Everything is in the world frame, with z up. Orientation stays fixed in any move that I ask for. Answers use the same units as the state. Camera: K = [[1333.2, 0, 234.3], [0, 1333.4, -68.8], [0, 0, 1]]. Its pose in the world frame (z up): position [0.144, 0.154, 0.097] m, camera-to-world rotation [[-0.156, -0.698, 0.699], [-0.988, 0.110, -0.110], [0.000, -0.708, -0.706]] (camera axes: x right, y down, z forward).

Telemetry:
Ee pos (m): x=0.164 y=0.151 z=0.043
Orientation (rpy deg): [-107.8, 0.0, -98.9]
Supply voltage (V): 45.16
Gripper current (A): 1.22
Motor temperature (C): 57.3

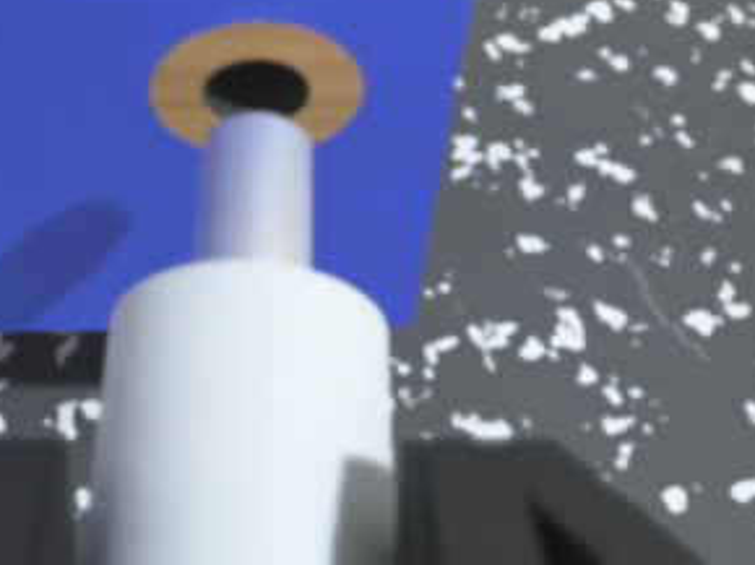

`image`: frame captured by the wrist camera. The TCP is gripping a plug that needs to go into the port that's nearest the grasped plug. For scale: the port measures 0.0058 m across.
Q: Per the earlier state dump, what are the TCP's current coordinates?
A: x=0.164 y=0.151 z=0.043
